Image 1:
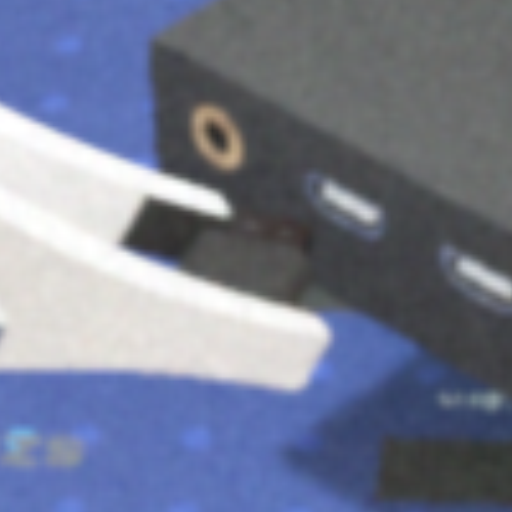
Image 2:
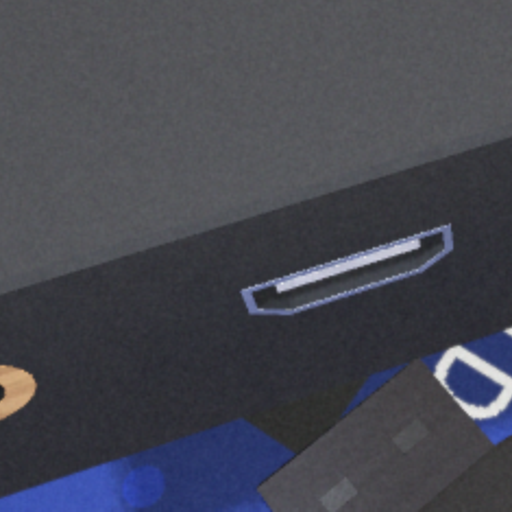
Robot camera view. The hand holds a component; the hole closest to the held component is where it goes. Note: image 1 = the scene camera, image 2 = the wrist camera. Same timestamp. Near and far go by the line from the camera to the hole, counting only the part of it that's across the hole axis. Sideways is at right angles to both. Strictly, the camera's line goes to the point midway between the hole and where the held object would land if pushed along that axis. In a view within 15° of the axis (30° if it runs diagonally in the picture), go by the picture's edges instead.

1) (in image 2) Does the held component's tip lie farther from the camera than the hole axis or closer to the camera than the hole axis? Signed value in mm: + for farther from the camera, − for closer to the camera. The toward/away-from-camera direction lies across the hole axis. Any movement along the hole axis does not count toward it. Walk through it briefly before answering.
Image 2: tip at [341, 430], hole at [351, 275]
Image 1: tip at [278, 225], hole at [346, 208]
Let g be the gap along the axis, d the offset away from image 2's camera, and s the offset to the right in image 2
s ≈ -3.7 mm
In image 2 it looks 10.0 mm out along the axis: 0.91 g + 0.42 d + 0.01 s = 10.0
In image 1 it looks -3.6 mm across the axis (down is positive): 0.68 d + 0.73 s = -3.6
Solving: g = 11.6 mm, d = -1.3 mm
So: -1.3

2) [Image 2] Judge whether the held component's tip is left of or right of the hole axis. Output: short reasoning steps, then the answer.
Tip at [341, 430], hole at [351, 275]
Gap along the axis ≈ 11.6 mm
Pushed straight in, it lands at [301, 283]
Its miss has a component of 50.7 px left
Scale that way ≈ 13.55 px/mm
Offset = 50.7 / 13.55 = 3.7 mm
So: Left
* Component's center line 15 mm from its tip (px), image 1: [242, 279]
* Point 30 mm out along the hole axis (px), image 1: [214, 295]
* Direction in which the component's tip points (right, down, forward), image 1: [0.37, -0.55, 0.75]
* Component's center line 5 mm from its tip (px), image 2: [384, 484]
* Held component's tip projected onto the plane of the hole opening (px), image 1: [329, 192]
